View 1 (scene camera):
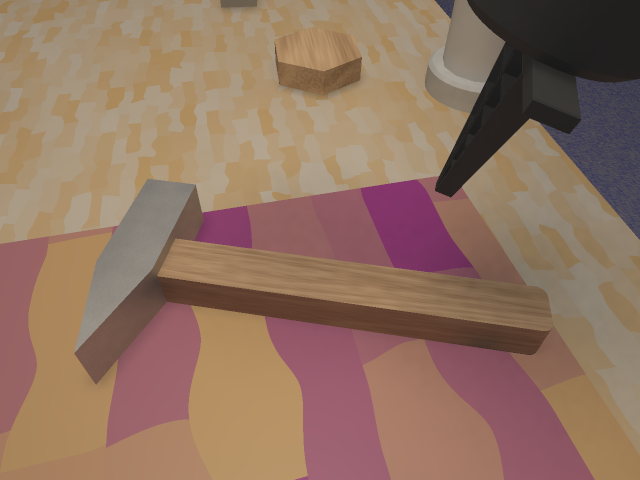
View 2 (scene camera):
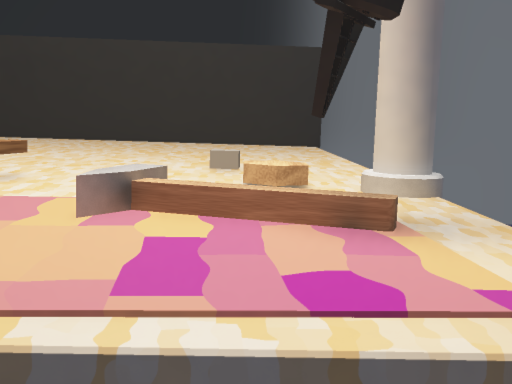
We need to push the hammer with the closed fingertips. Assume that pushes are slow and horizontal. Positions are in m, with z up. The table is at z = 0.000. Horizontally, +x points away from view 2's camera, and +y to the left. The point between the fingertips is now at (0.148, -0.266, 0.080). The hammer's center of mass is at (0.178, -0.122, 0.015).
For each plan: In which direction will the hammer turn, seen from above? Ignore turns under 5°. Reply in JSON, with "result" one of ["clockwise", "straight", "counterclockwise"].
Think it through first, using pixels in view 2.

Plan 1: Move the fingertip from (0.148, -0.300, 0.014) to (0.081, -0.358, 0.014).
Center of mass: (137, 188)
Path: (358, 202) to (457, 218)
Looking along the push, its line passes 0.115 m left of the center of mass.
The fingertip meets that side 58° from head-on, so it slides along it, and the force ends up near the center of mass.
Answer: {"result": "straight"}
